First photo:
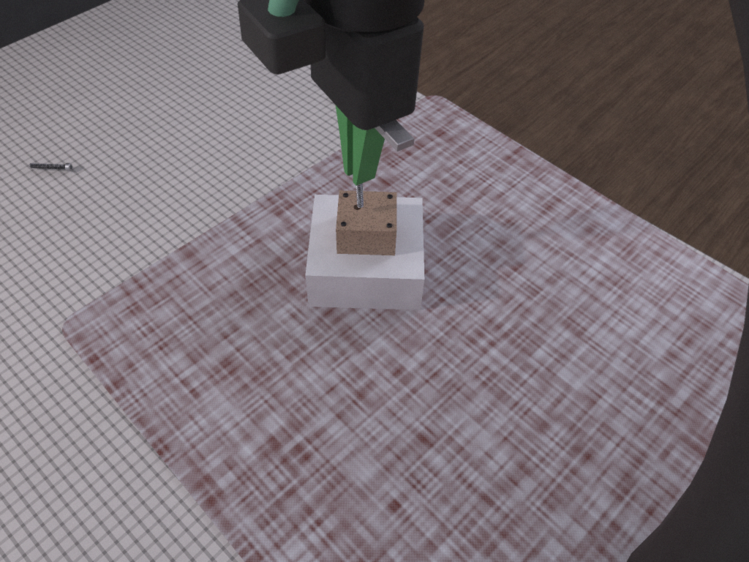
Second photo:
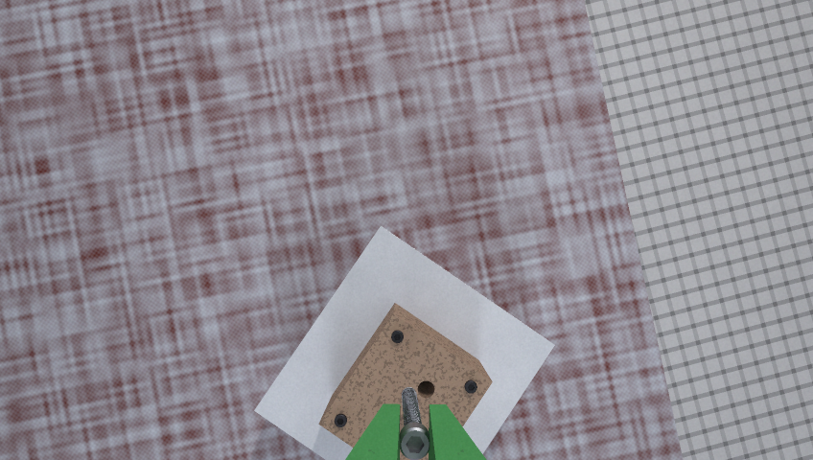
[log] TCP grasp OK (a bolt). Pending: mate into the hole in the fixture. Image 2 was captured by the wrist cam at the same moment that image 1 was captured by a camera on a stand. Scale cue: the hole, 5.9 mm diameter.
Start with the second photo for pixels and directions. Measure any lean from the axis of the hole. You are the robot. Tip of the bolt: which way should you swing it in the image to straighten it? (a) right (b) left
a
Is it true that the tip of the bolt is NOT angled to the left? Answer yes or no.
no
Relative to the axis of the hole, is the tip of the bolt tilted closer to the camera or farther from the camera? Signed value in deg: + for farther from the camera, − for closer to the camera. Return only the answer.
+2
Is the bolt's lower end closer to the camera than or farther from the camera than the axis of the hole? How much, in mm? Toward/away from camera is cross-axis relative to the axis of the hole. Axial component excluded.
Closer, 1.4 mm
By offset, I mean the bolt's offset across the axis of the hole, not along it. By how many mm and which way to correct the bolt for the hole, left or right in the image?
5.8 mm right
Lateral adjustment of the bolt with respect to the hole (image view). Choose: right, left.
Right
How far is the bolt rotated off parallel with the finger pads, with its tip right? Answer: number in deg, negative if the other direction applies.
-2
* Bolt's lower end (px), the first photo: (360, 205)
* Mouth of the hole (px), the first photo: (357, 207)
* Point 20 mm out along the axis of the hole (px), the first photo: (357, 188)
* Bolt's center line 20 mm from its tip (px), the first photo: (359, 186)
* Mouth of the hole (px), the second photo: (426, 389)
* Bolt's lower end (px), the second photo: (409, 394)
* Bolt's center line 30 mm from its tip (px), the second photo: (413, 431)
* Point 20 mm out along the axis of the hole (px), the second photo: (429, 412)
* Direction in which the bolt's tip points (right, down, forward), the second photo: [-0.04, 0.06, 1.00]
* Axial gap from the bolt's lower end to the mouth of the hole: 7.2 mm
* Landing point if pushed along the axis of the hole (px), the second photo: (408, 386)
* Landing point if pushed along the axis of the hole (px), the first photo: (360, 212)
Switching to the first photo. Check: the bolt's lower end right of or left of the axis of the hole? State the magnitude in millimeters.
Right, 2.4 mm
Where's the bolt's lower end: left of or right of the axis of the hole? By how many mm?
Right, 2.4 mm
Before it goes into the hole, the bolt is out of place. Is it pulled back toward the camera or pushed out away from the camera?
Pulled back
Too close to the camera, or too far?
Too close.
